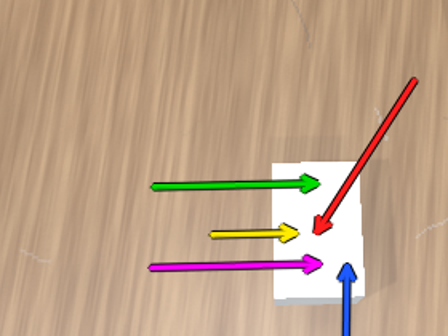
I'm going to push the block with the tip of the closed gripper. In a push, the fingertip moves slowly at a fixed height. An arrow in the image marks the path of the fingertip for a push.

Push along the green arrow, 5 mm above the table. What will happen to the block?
It slides, and turns clockwise by about 45° (seen from above).
